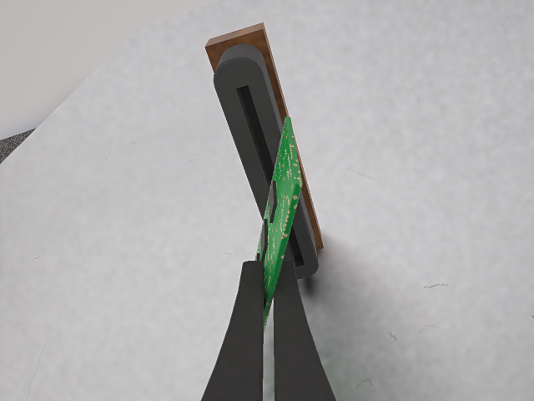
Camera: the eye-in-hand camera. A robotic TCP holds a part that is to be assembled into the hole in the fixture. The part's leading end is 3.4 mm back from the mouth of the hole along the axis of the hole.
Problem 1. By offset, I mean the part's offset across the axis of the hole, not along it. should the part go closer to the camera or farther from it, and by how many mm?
closer to the camera, 7.7 mm
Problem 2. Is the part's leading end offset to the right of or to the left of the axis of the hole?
Left
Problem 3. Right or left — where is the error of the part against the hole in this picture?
Left
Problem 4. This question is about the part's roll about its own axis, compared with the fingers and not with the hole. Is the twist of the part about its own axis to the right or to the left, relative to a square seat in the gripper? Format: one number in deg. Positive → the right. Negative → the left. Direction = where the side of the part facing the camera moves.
10.3
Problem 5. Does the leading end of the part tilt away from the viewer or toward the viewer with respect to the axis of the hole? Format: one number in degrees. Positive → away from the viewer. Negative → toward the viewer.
0.5
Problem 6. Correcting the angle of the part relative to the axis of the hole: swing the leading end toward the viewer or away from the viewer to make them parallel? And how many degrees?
Toward, 0.5°
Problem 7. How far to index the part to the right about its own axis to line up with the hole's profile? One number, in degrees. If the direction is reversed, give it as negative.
-26.4
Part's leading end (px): (267, 213)
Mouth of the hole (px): (275, 188)
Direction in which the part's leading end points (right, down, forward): [-0.02, -0.52, 0.85]
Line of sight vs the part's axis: 33.8°
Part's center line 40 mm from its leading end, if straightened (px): (266, 300)
